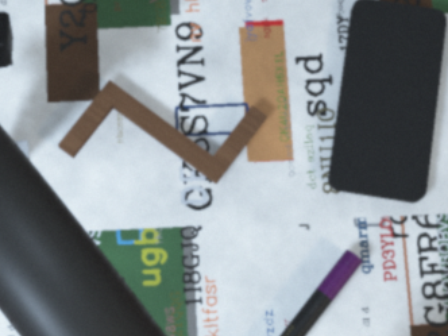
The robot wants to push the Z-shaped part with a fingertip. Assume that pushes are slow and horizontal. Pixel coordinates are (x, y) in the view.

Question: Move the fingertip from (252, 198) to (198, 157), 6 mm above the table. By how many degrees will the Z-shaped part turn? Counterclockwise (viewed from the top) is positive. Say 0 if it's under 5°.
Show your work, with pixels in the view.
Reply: In the view, it goes mostly left.
The center of mass is at (162, 131).
The push's line passes through the center of mass.
Pushing left, through the center of mass, slides it with almost no turn.
Answer: 0
